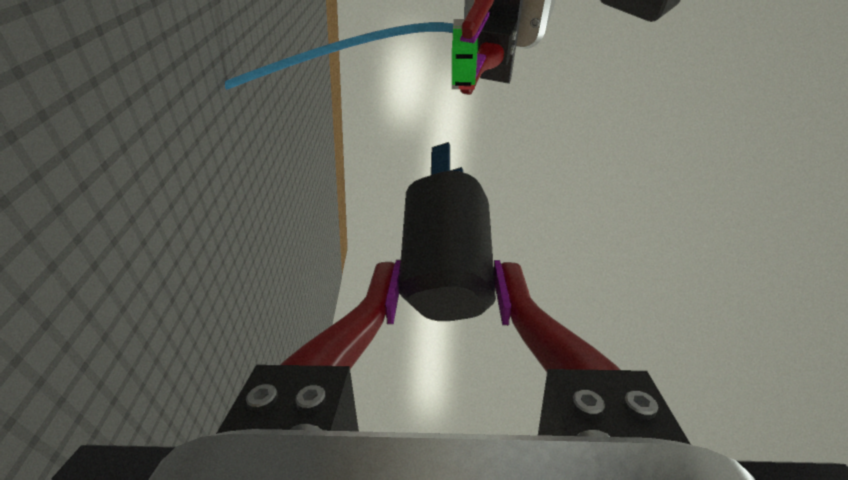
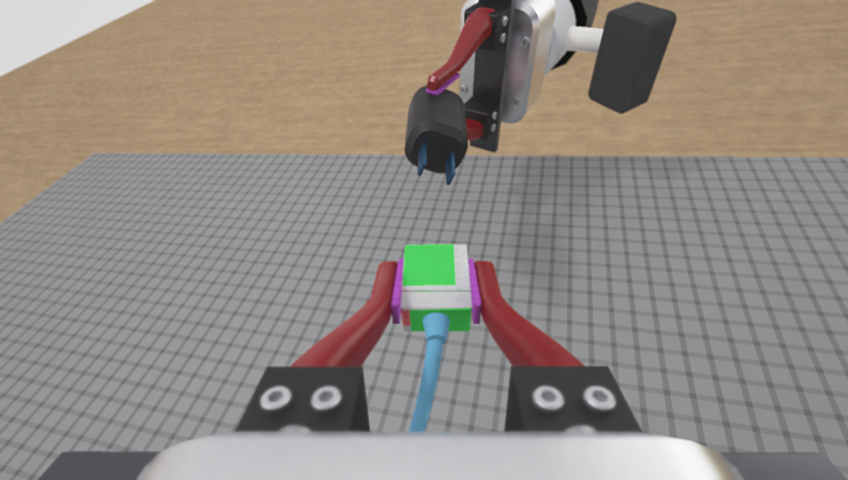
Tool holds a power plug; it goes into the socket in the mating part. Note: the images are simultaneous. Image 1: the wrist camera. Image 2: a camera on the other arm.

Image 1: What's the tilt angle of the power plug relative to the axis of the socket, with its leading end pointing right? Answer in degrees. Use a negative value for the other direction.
-2
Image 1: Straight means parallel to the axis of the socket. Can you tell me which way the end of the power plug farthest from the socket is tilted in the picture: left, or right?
Right
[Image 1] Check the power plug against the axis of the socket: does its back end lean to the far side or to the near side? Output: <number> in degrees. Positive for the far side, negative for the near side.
0
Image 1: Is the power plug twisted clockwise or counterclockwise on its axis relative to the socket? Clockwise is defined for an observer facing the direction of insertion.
counterclockwise
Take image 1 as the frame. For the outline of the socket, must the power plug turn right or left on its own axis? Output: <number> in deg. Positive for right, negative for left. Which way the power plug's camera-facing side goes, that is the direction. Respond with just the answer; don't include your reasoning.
22
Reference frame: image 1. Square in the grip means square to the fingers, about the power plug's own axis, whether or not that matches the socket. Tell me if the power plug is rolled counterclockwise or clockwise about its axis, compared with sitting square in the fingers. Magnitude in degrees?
counterclockwise, 22°
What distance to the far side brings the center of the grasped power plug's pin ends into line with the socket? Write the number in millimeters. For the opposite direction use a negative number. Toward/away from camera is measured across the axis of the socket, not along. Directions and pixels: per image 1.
0.3
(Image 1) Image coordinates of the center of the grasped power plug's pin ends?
(447, 157)
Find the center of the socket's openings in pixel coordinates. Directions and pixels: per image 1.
(463, 70)
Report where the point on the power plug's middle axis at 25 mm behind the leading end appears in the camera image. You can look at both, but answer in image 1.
(447, 214)
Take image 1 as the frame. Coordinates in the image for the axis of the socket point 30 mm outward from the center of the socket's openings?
(462, 117)
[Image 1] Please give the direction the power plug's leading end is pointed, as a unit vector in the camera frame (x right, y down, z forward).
[0.03, -0.83, 0.56]
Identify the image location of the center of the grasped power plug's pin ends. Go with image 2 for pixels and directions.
(436, 175)
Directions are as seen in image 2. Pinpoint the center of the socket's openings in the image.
(435, 257)
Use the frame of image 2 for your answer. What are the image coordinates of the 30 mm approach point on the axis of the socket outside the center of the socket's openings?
(435, 198)
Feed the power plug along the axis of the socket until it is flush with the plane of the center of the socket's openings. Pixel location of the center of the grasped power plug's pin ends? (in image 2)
(437, 267)
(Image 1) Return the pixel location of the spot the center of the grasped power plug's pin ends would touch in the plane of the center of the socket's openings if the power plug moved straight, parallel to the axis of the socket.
(453, 69)
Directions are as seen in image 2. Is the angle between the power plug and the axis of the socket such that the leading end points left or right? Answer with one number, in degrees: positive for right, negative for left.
0
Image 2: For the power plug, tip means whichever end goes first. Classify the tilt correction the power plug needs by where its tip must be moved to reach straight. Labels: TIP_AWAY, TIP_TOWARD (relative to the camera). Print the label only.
TIP_TOWARD
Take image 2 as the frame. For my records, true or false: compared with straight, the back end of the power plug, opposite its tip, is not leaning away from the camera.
True
